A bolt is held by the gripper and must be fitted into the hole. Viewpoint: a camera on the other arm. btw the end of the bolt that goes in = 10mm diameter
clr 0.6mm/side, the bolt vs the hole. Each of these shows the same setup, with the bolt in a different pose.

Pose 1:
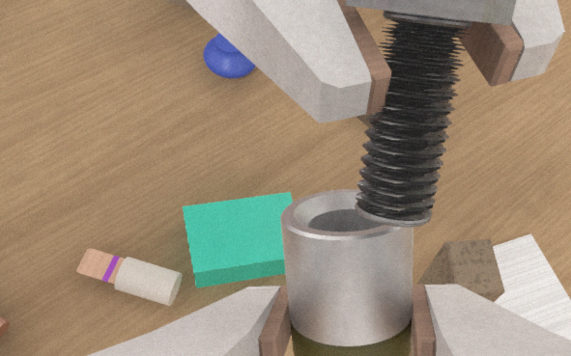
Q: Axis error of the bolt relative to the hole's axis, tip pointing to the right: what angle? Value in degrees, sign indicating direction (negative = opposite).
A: -9.6

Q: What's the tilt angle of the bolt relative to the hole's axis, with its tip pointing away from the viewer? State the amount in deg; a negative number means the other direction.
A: -3.6
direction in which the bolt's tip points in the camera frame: [-0.11, 0.89, 0.44]

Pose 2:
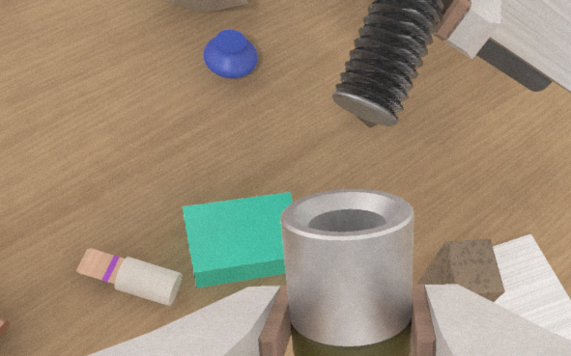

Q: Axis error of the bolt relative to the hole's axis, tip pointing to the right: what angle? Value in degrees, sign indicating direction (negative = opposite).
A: -25.2

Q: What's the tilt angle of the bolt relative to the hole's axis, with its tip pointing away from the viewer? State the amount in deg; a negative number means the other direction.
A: -24.3
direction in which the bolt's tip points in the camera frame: [-0.39, 0.91, 0.10]

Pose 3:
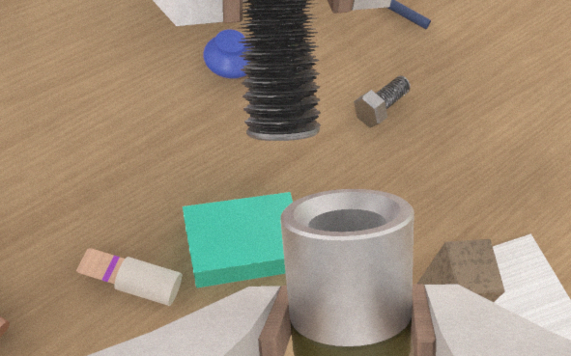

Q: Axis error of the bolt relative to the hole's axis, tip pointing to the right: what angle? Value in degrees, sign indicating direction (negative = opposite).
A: -1.8

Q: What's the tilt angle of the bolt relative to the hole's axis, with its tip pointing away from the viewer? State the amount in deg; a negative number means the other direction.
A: -2.7
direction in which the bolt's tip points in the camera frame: [0.03, 0.90, 0.44]

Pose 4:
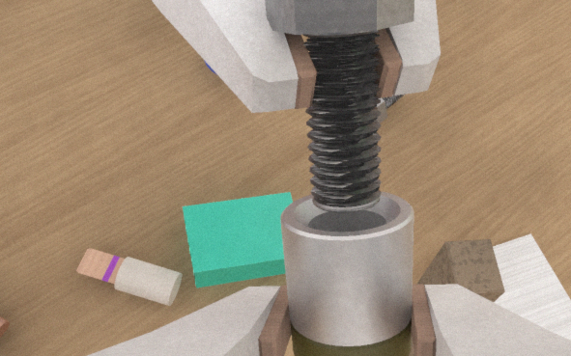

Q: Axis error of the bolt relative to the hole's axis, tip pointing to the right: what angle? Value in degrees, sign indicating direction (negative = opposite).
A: 0.0

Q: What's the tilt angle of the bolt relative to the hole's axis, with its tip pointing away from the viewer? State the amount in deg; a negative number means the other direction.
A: 0.0
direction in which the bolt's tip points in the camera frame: [0.06, 0.87, 0.48]

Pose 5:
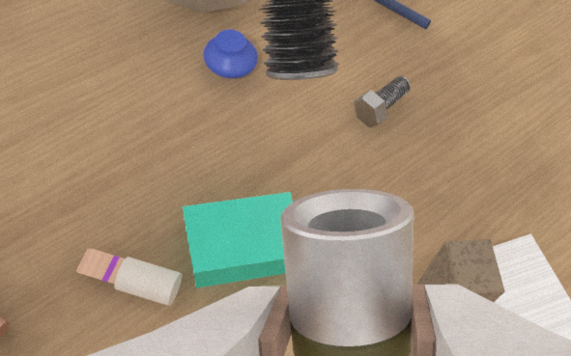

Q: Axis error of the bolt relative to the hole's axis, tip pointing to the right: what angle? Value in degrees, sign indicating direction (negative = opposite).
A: 0.0

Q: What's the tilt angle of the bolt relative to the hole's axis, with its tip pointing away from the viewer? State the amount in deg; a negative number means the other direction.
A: 0.0
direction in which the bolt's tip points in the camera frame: [0.06, 0.87, 0.48]

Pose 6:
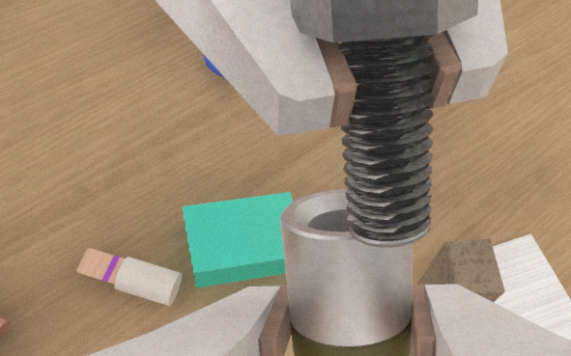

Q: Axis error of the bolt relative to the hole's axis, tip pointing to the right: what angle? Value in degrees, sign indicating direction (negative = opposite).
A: 1.6

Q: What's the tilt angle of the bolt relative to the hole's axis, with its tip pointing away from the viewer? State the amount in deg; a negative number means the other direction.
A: 4.3
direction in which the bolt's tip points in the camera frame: [0.09, 0.83, 0.54]

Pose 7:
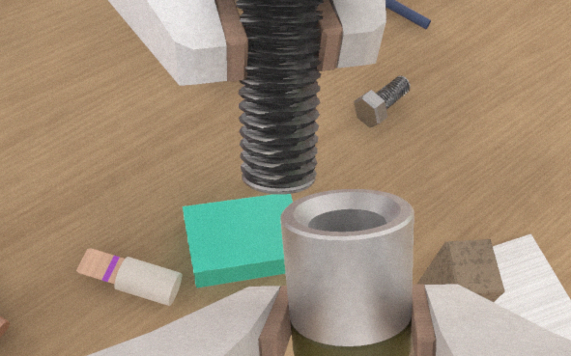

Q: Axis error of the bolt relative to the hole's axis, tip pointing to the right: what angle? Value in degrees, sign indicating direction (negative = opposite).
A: -5.7

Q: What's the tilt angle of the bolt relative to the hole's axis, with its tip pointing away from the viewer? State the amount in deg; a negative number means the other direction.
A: 5.6
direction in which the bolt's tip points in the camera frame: [-0.04, 0.82, 0.56]

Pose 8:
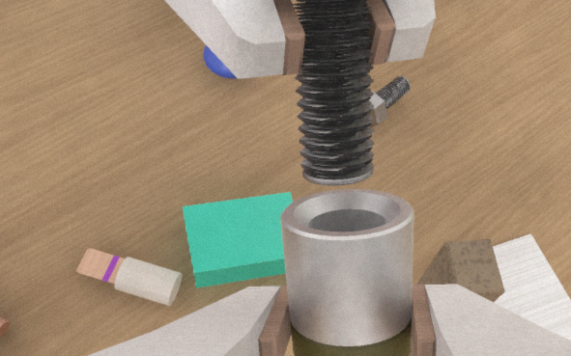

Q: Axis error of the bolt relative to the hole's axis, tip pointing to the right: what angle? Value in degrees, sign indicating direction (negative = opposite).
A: -0.4

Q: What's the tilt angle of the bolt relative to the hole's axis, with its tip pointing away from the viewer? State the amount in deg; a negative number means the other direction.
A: 0.4
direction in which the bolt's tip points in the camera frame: [0.05, 0.87, 0.49]
